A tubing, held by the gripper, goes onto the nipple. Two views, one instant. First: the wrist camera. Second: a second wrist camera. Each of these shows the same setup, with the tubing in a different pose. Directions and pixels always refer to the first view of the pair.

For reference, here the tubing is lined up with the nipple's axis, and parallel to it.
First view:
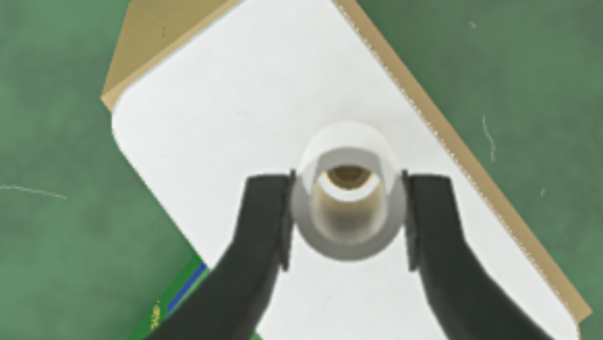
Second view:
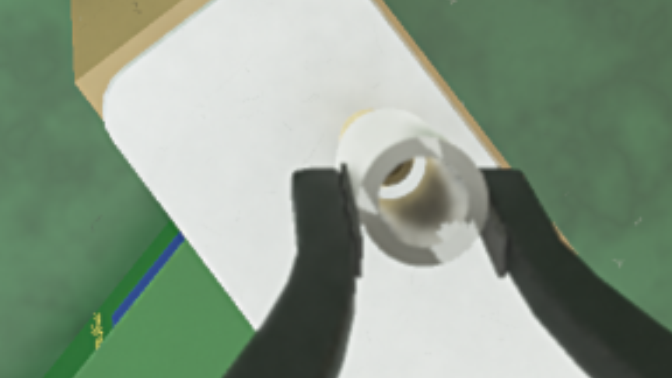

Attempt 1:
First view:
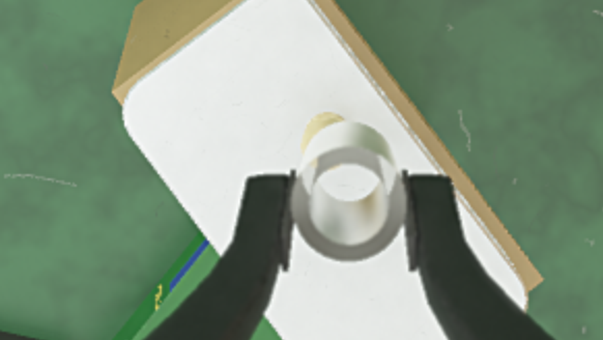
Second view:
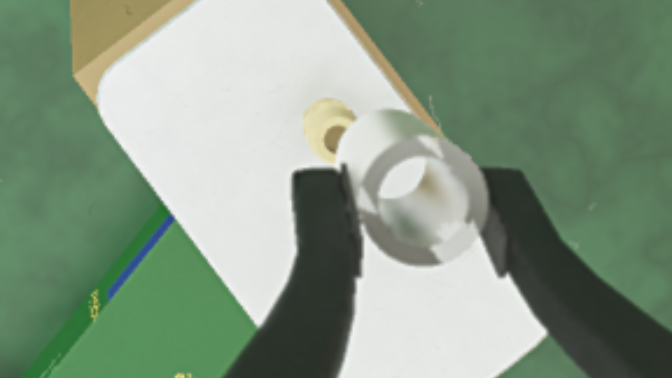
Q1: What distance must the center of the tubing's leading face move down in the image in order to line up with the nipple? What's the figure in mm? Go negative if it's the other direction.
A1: +1
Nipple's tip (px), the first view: (325, 149)
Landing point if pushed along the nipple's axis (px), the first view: (348, 142)
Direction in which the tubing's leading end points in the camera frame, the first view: [0.00, 0.04, 1.00]

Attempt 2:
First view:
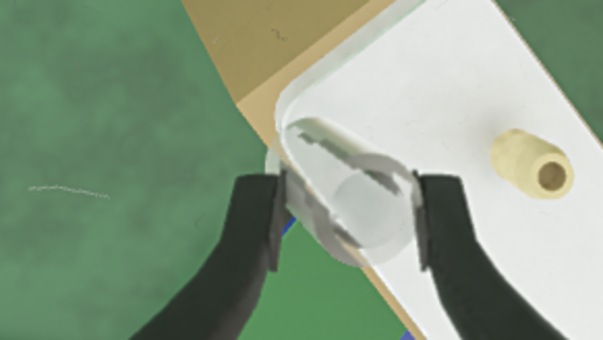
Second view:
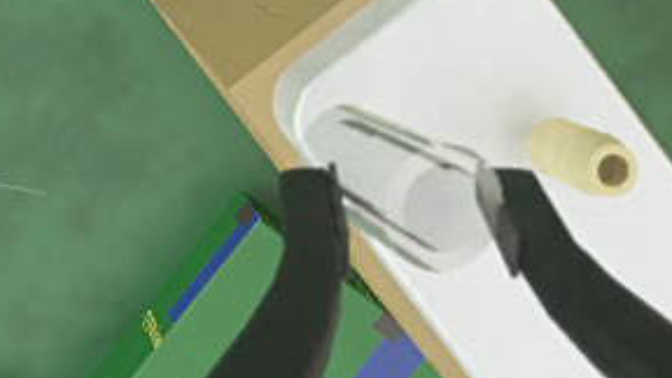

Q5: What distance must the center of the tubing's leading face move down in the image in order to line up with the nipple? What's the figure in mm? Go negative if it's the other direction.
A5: +3
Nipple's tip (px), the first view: (551, 176)
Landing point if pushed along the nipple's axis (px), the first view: (310, 162)
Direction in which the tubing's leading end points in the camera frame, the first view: [-0.27, -0.01, 0.96]

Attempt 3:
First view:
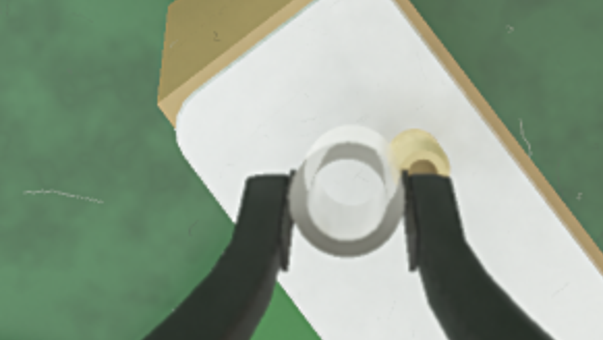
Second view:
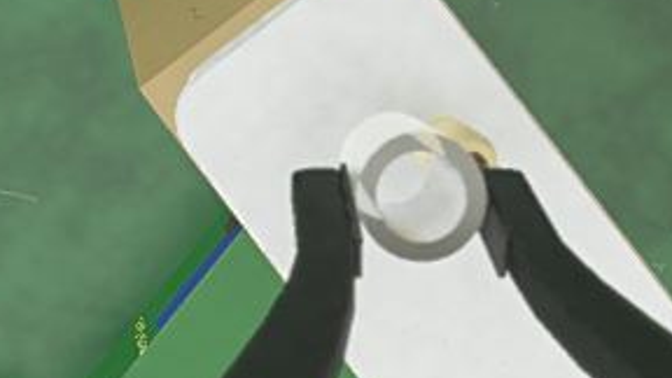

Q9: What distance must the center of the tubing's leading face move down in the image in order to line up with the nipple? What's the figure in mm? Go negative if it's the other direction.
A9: 0
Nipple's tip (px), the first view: (423, 174)
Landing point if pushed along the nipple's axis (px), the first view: (351, 171)
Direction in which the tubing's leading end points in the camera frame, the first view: [0.02, 0.08, 1.00]

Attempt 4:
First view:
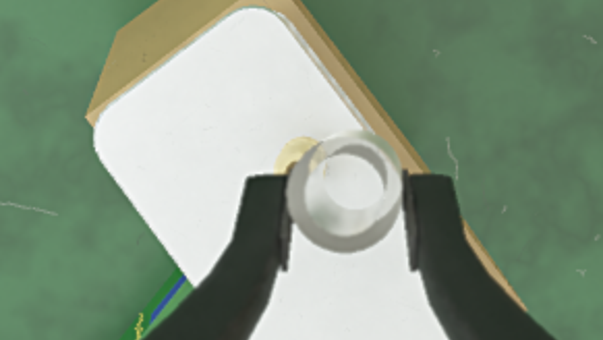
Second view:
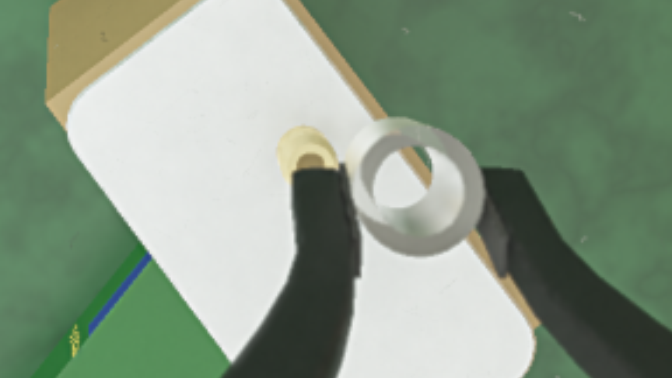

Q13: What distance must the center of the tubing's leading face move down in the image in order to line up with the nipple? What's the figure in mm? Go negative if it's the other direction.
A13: +2
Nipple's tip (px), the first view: (298, 173)
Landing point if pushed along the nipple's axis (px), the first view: (354, 157)
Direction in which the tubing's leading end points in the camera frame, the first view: [0.05, 0.12, 0.99]
